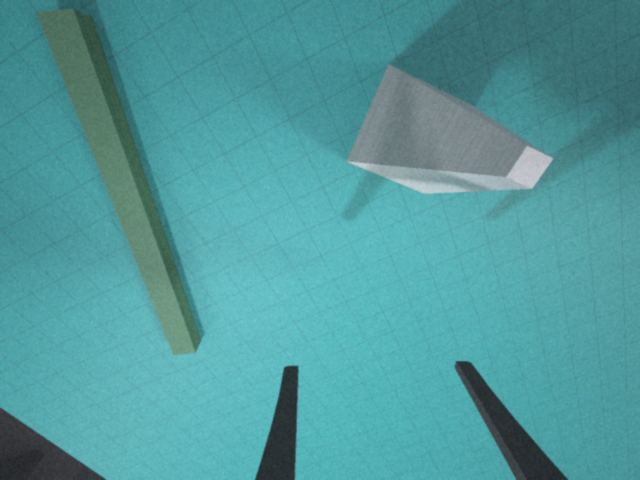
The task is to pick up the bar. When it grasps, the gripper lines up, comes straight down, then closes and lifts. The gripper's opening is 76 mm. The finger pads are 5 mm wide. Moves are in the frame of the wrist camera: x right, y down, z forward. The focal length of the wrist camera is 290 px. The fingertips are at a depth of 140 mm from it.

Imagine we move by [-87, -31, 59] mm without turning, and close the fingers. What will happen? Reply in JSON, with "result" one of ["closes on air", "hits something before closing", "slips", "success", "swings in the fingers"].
{"result": "hits something before closing"}
